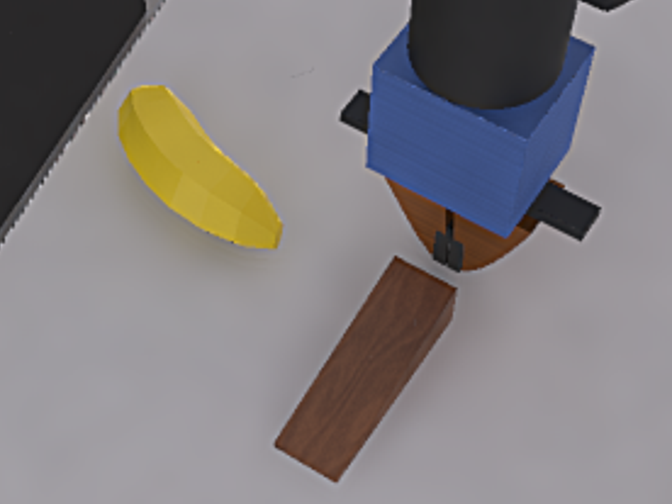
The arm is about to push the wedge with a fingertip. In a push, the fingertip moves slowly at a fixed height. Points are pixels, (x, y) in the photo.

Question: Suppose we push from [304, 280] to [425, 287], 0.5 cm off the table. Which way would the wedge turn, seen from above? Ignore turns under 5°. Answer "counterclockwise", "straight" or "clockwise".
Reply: clockwise
